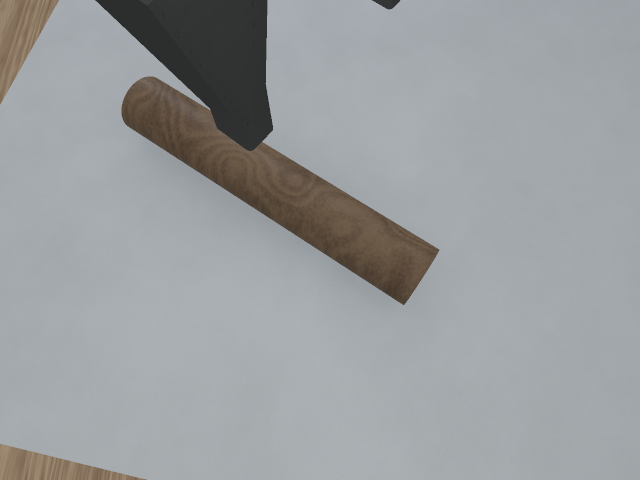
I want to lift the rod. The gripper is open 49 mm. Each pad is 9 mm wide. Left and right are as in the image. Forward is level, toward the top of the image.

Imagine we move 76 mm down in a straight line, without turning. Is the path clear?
Yes
